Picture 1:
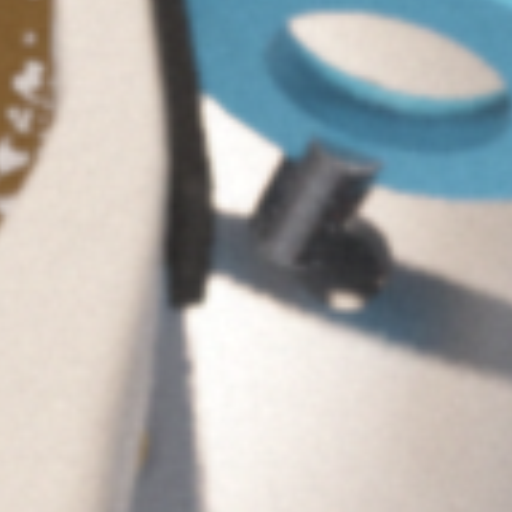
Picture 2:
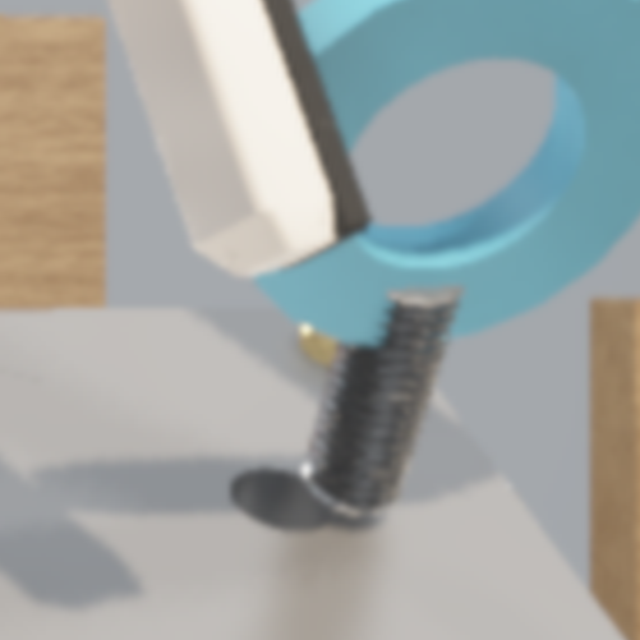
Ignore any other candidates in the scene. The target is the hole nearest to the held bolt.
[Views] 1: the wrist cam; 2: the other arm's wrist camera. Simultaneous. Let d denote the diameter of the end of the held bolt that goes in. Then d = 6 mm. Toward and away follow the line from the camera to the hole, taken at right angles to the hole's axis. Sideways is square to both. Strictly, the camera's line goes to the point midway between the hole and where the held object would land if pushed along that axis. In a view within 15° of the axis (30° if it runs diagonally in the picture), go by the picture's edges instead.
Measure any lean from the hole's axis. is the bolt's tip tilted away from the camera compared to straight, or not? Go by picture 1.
no

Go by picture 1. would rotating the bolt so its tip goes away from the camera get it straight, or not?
yes

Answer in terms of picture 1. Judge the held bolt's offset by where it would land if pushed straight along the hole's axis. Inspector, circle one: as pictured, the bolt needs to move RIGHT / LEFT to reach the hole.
Right

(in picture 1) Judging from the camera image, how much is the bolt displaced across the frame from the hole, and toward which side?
4 mm toward the left

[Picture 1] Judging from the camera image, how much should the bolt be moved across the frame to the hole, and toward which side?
4 mm toward the right

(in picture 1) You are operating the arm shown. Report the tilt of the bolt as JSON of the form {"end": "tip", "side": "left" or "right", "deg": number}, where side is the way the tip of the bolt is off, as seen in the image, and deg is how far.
{"end": "tip", "side": "left", "deg": 2}

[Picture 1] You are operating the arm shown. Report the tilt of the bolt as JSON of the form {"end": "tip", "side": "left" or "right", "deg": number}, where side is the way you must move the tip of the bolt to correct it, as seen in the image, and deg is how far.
{"end": "tip", "side": "right", "deg": 2}

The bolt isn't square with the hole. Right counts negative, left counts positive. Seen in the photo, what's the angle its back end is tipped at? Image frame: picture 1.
-2°
